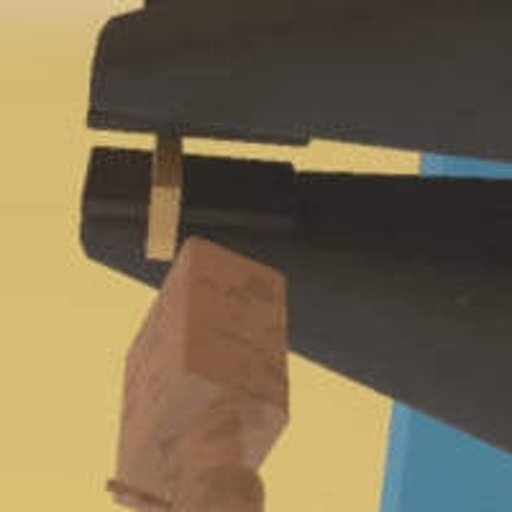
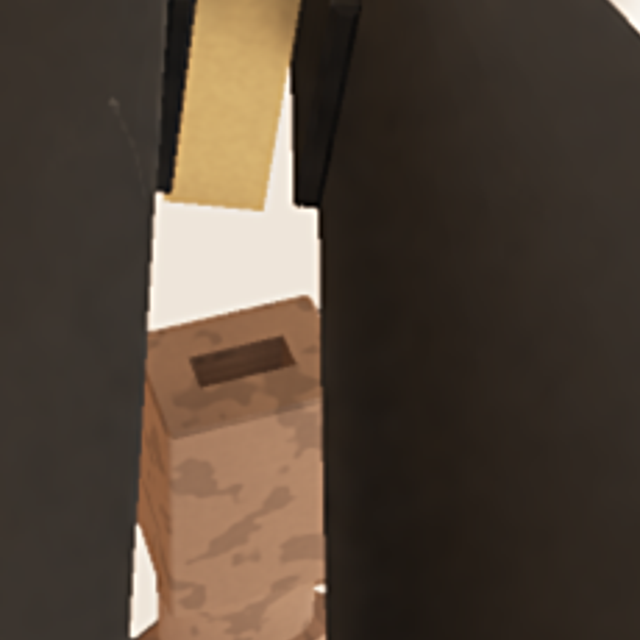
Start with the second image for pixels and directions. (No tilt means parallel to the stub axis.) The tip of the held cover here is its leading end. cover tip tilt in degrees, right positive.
-6
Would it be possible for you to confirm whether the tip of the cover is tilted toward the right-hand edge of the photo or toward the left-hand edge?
It is tilted toward the left-hand edge.
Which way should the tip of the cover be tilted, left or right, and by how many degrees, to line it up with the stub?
Right, 6 degrees
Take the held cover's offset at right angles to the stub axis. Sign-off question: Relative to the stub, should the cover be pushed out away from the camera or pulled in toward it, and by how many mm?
Out away from the camera, 3.9 mm
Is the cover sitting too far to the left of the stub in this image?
No
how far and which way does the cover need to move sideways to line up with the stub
3.9 mm left
